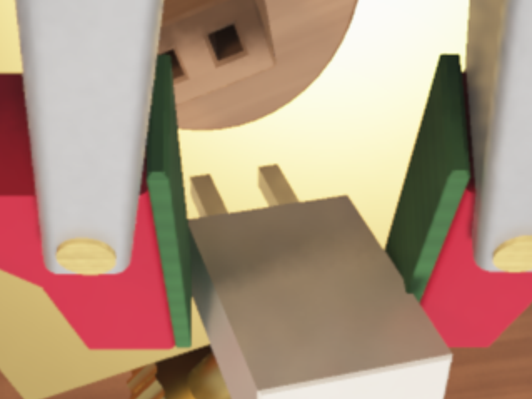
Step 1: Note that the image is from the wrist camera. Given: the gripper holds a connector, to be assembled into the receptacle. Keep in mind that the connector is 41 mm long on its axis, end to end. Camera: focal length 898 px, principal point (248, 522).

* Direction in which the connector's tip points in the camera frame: [-0.26, -0.73, 0.63]
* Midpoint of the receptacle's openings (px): (195, 56)
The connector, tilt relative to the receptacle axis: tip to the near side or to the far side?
Far side
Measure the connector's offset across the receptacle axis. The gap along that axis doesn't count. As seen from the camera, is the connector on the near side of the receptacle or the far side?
far
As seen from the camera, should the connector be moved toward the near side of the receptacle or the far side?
near
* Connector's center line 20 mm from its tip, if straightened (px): (245, 292)
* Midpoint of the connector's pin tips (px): (234, 179)
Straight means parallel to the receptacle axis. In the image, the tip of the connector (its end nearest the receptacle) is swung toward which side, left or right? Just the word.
left
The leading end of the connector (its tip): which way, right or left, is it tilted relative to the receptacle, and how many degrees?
Left, 12°
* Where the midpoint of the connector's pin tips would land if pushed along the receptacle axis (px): (225, 90)
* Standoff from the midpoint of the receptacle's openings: 20.1 mm
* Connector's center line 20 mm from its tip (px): (284, 277)
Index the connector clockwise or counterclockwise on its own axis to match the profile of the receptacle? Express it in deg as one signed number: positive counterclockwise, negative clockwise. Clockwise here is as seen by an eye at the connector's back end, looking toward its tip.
20
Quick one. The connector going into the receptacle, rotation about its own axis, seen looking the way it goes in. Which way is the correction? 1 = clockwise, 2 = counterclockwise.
2
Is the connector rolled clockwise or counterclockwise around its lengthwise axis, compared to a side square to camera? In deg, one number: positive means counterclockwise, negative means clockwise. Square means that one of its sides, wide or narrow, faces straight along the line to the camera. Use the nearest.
-24
